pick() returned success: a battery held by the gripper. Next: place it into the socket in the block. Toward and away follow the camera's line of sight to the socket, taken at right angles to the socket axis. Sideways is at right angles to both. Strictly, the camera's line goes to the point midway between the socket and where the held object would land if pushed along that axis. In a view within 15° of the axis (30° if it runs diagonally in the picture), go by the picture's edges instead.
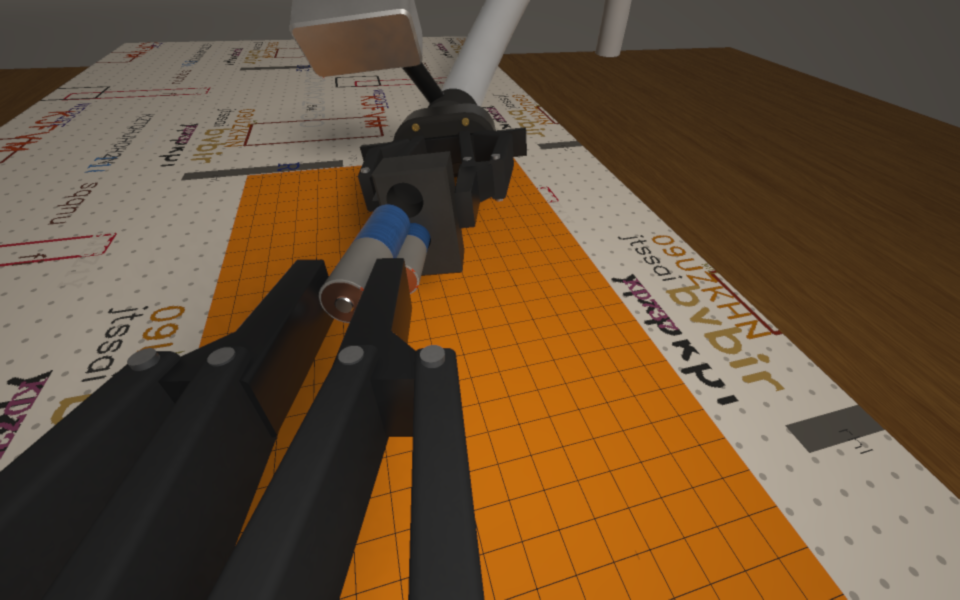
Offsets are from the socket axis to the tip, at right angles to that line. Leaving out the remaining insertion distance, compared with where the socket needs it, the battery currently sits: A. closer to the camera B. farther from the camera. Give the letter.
A
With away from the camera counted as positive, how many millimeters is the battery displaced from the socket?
-1.3 mm
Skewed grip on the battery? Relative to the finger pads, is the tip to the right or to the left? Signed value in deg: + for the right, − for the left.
3
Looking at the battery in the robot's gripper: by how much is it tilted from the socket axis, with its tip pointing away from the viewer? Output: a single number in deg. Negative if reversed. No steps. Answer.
-1
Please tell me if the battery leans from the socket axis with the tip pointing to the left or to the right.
right
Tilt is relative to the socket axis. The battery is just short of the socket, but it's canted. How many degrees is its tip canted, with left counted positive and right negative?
-2°
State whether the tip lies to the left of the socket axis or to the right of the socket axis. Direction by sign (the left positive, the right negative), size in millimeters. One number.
1.5
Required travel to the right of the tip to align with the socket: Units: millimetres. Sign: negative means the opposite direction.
1.5
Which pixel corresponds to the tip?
(391, 222)
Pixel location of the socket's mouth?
(404, 200)
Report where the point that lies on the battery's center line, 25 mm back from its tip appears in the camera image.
(371, 256)
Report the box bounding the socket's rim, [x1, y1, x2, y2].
[386, 182, 423, 218]
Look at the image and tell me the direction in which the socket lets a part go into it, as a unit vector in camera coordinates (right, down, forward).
[0.01, -0.58, 0.81]
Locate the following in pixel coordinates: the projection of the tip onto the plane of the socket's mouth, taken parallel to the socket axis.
(402, 196)
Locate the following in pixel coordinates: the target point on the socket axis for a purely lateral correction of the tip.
(393, 227)
